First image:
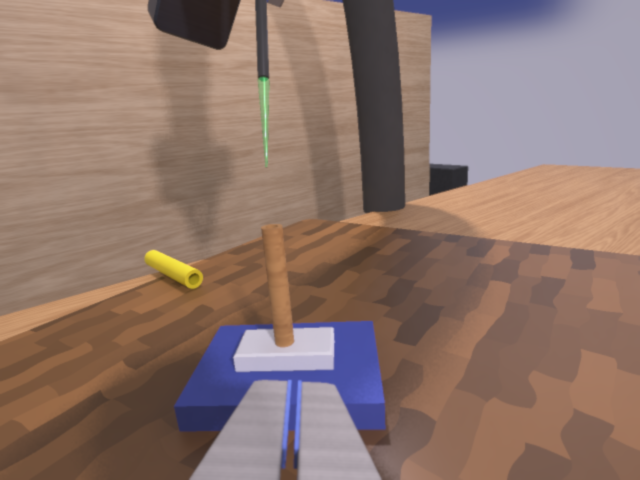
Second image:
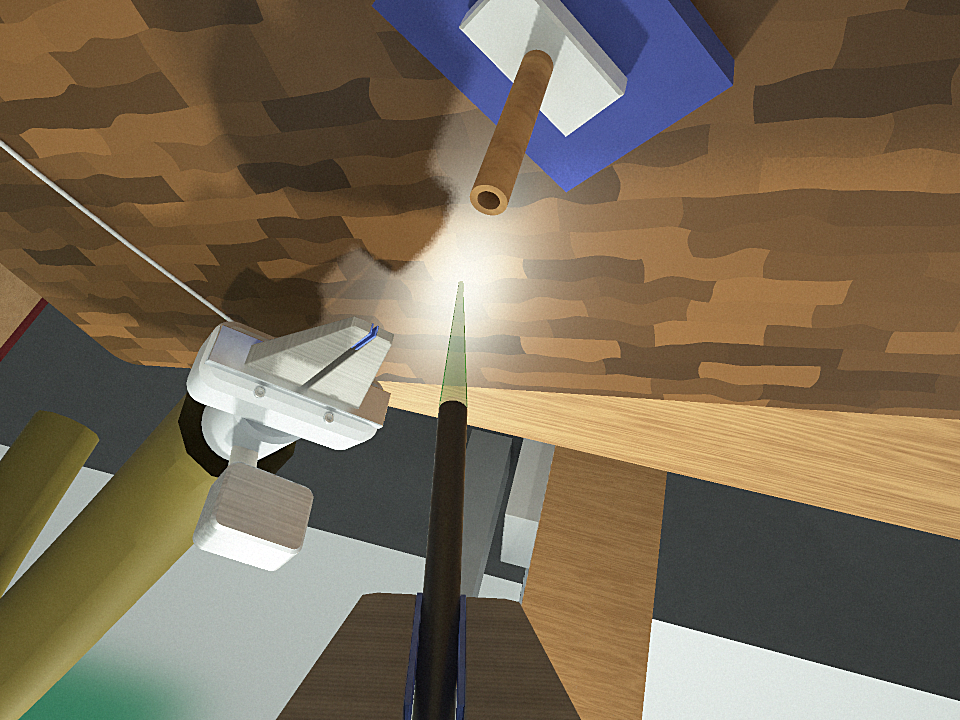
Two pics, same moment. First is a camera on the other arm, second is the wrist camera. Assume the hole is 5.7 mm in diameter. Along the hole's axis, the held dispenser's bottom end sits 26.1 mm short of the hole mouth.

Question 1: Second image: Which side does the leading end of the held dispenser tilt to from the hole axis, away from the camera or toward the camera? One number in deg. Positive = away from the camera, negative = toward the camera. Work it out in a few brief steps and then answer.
If it were straight, the held dispenser would be seen about 52° from end-on
It's seen about 35° from end-on
Its tail end leans 52 - 35 = 17° toward the camera, so its leading end points away from the camera
So: 17

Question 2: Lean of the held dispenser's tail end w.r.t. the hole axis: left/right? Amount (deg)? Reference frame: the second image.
Right, 9 degrees

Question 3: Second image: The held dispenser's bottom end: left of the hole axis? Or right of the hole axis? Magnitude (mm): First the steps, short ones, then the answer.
Leading end at (460, 282), hole at (488, 200)
Gap along the axis ≈ 26.1 mm
Pushed straight in, it lands at (489, 202)
Its miss has a component of 1.8 px right
Scale that way ≈ 4.13 px/mm
Offset = 1.8 / 4.13 = 0.4 mm
So: Right, 0.4 mm
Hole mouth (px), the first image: (271, 226)
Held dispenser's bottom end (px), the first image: (266, 167)
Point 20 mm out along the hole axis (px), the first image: (266, 181)
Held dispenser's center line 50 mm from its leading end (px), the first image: (262, 51)
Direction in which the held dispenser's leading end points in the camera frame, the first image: [0.04, 1.00, -0.05]
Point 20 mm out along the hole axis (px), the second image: (466, 260)
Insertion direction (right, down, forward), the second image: [0.25, -0.81, 0.53]
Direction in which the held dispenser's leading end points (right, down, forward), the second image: [0.02, -0.67, 0.74]
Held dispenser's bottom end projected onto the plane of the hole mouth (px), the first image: (273, 226)

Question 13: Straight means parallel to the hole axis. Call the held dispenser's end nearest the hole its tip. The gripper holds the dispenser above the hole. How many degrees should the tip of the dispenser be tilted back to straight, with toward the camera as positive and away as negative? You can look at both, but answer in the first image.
-19°
